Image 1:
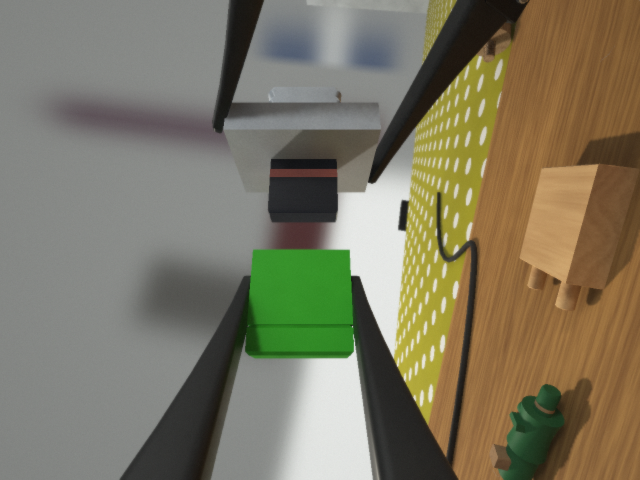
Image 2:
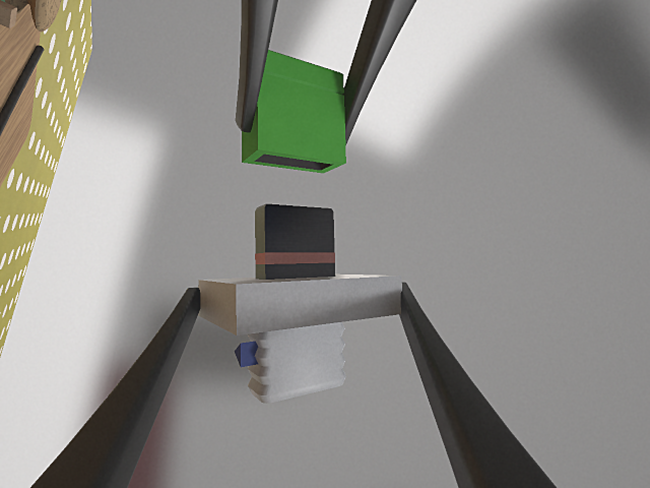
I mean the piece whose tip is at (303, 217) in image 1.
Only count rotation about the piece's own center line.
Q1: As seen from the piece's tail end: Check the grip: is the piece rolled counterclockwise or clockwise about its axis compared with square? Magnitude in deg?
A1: Clockwise, 30 degrees

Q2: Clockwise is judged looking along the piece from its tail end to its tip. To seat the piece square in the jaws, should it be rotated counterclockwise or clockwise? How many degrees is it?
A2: Counterclockwise, 30 degrees
